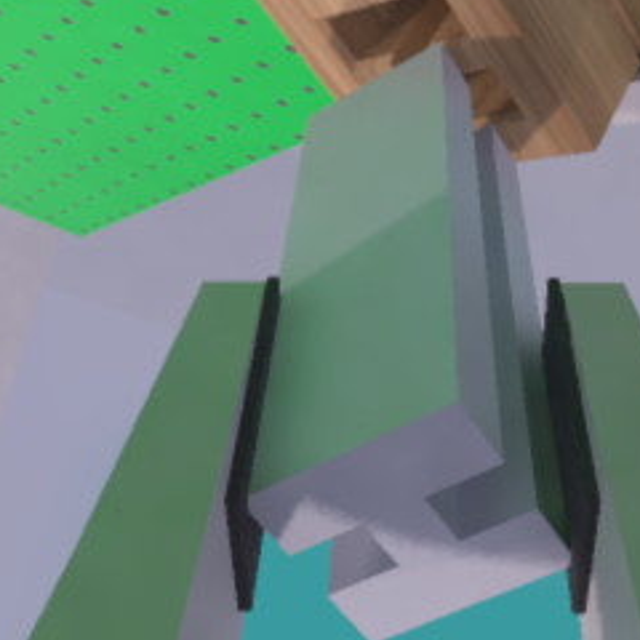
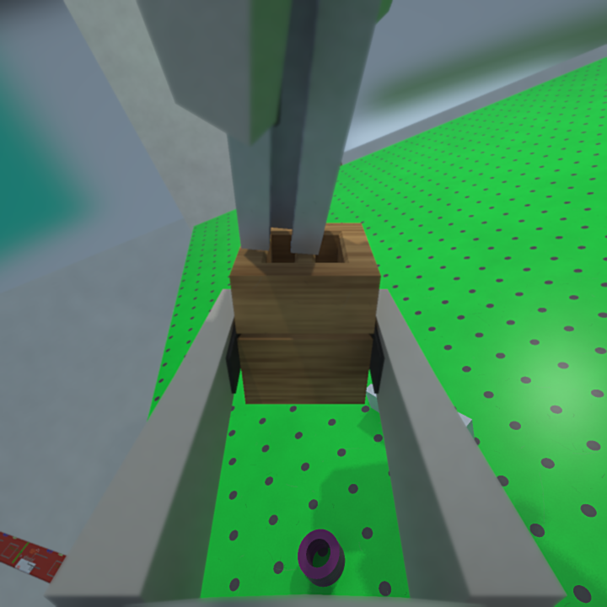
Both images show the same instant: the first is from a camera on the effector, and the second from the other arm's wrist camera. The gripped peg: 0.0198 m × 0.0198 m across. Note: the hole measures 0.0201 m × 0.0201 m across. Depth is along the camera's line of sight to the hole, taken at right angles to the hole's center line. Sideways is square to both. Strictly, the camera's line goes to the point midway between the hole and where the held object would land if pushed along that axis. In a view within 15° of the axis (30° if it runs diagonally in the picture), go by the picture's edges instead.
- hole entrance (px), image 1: (419, 69)
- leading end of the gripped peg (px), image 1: (413, 141)
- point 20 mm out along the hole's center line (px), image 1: (347, 181)
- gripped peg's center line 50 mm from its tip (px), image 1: (412, 377)
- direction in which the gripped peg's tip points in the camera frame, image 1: [0.01, -0.58, 0.82]
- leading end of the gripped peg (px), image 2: (282, 219)
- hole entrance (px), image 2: (305, 245)
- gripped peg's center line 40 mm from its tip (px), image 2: (291, 74)
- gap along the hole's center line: 6.7 mm
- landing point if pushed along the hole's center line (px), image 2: (283, 243)
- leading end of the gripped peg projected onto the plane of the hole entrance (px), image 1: (435, 105)
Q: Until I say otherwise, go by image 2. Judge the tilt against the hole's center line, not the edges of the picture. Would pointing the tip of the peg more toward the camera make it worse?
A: No
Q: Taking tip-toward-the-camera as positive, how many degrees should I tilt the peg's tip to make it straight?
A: 35 degrees
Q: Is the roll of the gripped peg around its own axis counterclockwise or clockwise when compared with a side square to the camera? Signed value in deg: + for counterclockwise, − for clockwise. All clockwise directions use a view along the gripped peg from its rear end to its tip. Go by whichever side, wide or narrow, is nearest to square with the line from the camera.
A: -1
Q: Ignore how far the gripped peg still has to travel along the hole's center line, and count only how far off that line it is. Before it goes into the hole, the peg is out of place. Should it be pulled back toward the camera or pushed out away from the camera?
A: Pulled back
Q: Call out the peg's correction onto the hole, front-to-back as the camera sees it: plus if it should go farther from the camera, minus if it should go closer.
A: -1.8 mm
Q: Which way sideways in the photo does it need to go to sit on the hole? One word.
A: right
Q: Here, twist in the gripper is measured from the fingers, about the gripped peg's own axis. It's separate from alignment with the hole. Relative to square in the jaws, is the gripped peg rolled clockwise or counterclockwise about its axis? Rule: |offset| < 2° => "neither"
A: counterclockwise
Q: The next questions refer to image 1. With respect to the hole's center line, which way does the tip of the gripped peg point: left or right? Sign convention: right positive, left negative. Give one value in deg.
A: -13
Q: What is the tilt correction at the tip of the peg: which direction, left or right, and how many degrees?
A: Right, 13°
